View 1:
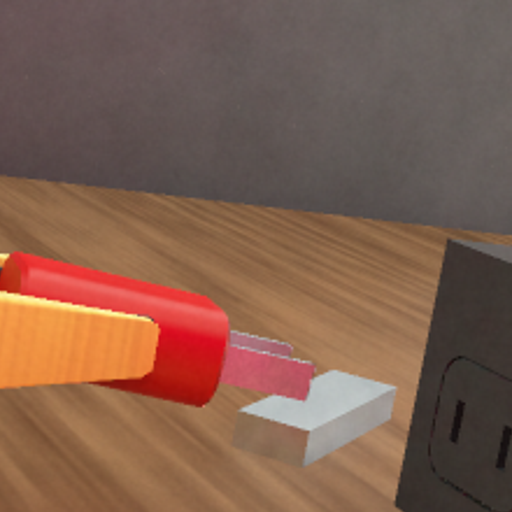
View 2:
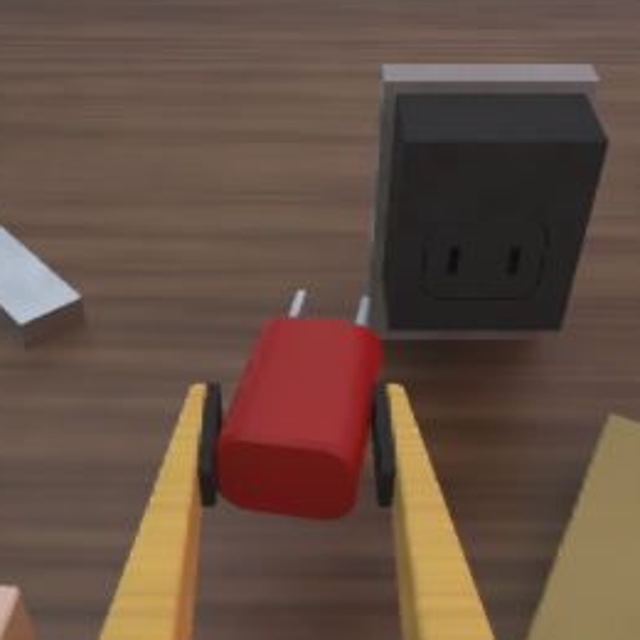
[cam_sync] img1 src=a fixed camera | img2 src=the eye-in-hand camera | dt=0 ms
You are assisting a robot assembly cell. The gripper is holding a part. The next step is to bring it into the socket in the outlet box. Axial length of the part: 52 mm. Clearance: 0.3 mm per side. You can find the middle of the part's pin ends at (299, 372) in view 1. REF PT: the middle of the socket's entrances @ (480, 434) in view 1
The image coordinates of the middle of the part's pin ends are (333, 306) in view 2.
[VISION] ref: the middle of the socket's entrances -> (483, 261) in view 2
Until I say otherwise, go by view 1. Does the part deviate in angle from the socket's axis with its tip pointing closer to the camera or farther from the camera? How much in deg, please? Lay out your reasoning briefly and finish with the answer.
If it were straight, the part would be seen about 60° from end-on
It's seen about 69° from end-on
Its tail end leans 69 - 60 = 9° farther from the camera, so its tip points closer to the camera
So: Closer, 9°
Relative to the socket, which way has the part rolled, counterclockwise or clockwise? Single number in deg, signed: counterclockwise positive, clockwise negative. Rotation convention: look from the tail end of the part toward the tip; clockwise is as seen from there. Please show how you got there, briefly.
Across its tip, its midline runs from (293, 390) to (304, 354)
Matched to the socket, that would run from (293, 390) to (304, 354)
So it's rolled about 0°
So: 0
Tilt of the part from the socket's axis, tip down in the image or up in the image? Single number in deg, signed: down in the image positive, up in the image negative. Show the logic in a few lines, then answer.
Tip at (299, 372)
20 mm back along its center line: (189, 347)
If it were straight, that would be at (193, 365)
The difference has a component of 18.0 px up in the image
At about 6.07 px/mm, that's 18.0 / 6.07 = 3.0 mm
Its tail end leans asin(3.0 / 20) = 9° that way, so its tip points down in the image
So: 9
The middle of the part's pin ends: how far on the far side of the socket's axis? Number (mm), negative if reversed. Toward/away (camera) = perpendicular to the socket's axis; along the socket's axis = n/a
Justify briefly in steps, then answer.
View 1: tip at (299, 372), socket at (480, 434)
View 2: tip at (333, 306), socket at (483, 261)
Let g be the gap along the axis, d the offset away from view 1's camera, and s the offset downward in view 1
s ≈ -8.2 mm
In view 1 it looks 30.3 mm out along the axis: 0.81 g + 0.59 d + 0.01 s = 30.3
In view 2 it looks -30.2 mm across the axis (right is positive): -1.0 d - 0.07 s = -30.2
Solving: g = 15.1 mm, d = 30.8 mm
So: 30.8
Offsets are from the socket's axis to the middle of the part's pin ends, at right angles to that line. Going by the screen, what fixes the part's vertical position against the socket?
Bring it lower
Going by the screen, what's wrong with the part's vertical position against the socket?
It's high
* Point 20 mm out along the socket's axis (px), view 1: (370, 429)
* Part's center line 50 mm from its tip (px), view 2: (286, 472)
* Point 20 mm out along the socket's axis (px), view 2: (499, 320)
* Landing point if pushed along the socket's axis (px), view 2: (331, 263)
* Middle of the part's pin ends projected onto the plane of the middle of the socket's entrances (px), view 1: (374, 377)
